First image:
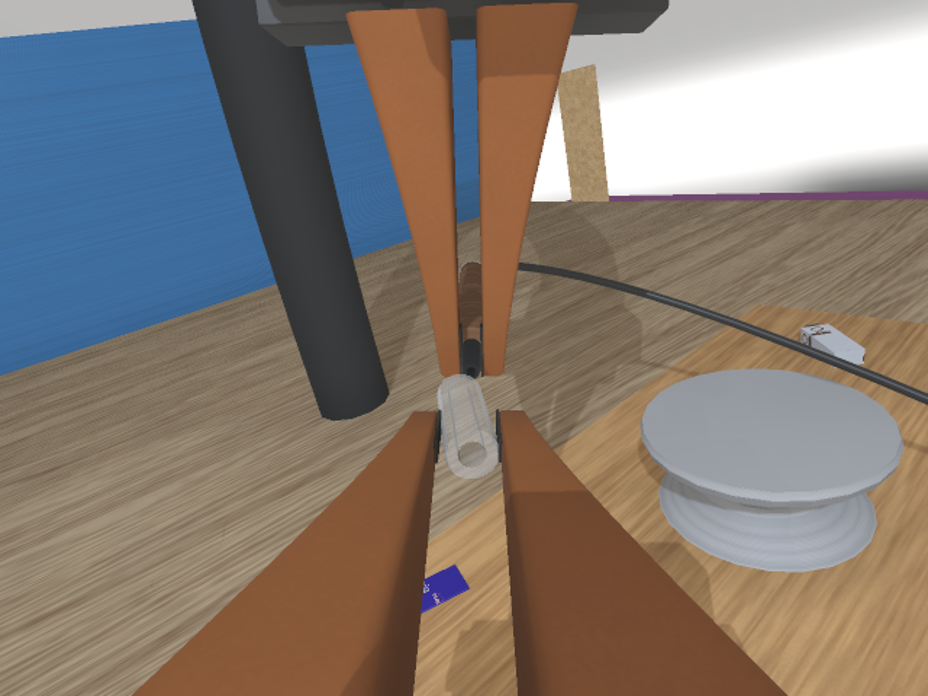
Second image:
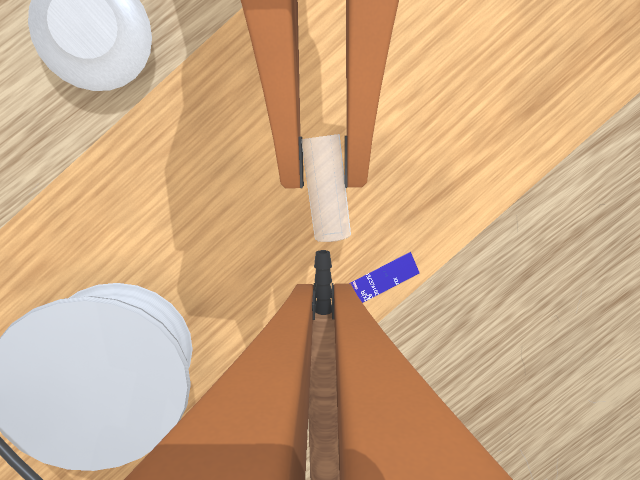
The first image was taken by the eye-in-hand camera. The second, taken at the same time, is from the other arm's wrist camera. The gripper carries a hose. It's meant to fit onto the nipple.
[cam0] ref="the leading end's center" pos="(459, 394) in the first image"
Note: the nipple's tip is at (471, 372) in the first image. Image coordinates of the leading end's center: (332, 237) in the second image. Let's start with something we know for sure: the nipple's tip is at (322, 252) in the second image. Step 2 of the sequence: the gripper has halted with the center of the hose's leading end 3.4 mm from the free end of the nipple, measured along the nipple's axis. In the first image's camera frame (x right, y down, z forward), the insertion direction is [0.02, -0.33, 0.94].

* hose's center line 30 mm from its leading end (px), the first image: (472, 454)
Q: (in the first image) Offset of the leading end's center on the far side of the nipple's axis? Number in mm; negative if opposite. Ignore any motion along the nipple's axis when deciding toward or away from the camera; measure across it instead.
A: 4.8
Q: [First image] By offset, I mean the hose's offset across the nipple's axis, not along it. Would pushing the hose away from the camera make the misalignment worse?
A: Yes
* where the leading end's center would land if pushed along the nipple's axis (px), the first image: (459, 388)
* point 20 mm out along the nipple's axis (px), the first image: (470, 405)
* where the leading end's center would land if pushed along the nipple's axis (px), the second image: (333, 247)
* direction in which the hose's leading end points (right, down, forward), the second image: [0.13, 0.96, 0.26]
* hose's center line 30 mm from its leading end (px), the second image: (320, 137)
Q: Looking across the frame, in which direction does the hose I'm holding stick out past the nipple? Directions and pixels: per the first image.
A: To the left.
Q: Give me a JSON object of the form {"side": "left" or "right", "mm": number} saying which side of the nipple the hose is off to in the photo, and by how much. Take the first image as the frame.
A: {"side": "left", "mm": 2.8}
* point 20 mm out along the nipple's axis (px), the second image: (321, 185)
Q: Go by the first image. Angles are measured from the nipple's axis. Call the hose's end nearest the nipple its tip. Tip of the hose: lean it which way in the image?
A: Right
